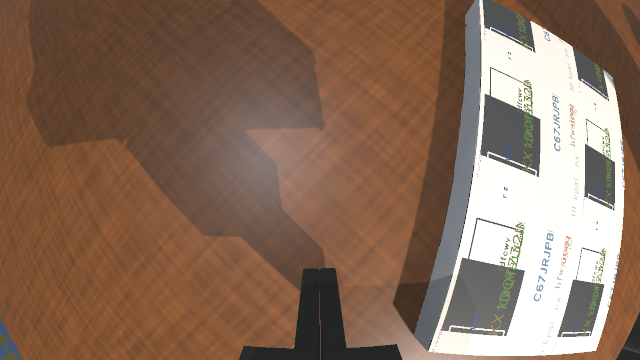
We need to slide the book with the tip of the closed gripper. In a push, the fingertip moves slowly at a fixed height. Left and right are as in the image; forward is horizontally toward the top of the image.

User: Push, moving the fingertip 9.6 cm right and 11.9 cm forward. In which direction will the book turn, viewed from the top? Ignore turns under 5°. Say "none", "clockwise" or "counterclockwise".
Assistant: clockwise

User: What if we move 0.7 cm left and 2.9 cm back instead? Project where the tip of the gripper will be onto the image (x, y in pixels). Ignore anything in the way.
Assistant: [304, 347]

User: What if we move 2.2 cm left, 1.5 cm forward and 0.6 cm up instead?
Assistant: [263, 248]
